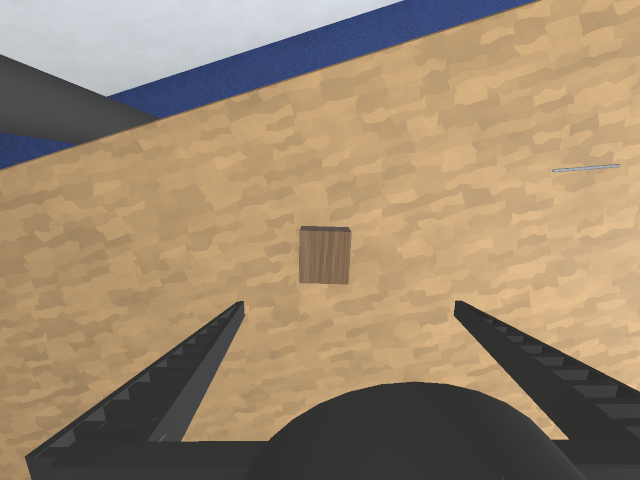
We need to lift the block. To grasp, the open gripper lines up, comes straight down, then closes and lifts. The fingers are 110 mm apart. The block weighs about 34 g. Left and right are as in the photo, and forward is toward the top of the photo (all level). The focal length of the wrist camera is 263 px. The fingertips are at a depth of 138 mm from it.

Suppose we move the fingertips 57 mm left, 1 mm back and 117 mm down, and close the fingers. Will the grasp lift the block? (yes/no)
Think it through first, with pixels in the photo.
Open fingertips: [219, 251] and [333, 251]
Their height above the table: 8 mm
Way in: a finger hits the block at [334, 260].
Answer: no

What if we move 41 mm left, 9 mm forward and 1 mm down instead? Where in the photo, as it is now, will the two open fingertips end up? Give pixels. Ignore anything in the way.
[164, 292] and [375, 291]

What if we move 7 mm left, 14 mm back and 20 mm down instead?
[242, 314] and [423, 313]

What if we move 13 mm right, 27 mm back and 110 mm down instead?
[291, 280] and [407, 279]
